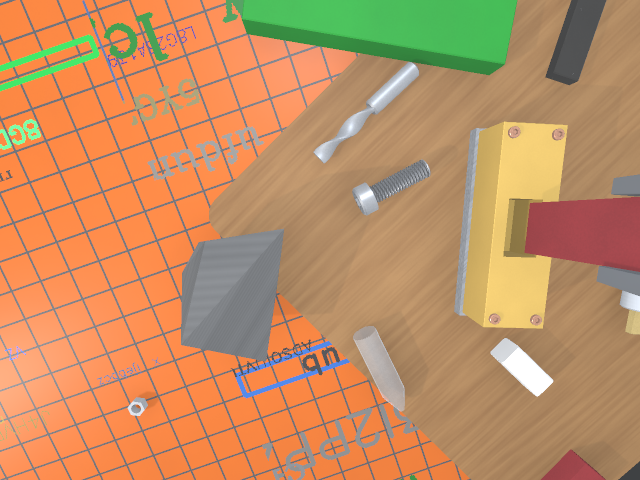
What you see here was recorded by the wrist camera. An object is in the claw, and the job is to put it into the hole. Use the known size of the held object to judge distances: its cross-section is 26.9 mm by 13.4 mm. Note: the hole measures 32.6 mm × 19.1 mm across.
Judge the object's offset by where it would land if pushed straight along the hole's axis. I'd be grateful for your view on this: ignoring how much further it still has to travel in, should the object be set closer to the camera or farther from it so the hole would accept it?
closer
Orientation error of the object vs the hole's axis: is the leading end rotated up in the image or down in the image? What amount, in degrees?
3 degrees down
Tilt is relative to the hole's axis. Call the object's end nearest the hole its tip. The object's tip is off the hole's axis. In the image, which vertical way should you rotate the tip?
Up
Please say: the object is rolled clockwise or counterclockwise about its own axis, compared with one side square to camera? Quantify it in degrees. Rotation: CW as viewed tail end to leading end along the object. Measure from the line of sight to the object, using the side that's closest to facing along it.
1 degree clockwise
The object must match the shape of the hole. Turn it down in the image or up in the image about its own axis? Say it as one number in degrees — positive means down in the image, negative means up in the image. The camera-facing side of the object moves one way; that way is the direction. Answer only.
+2
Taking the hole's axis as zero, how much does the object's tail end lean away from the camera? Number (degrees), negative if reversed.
+1
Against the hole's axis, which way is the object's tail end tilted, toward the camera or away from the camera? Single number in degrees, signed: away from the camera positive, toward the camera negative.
+1
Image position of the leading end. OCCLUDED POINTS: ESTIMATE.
(538, 228)
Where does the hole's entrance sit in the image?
(522, 228)
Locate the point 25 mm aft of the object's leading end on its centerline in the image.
(577, 230)
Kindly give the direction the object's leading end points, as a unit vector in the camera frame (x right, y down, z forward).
[-0.06, -0.07, 1.00]
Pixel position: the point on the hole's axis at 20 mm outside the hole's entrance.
(548, 231)
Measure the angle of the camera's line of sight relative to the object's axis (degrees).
37
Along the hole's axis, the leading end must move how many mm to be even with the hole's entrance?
6.6 mm
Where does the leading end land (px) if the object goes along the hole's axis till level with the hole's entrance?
(530, 227)
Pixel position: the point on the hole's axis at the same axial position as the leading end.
(530, 229)
